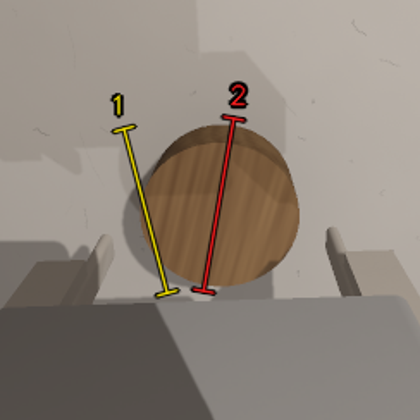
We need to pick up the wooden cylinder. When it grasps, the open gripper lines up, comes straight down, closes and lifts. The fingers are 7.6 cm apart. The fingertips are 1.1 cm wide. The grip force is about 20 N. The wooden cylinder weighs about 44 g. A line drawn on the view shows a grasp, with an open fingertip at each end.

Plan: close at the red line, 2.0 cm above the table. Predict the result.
It's held firmly, and lifts cleanly.
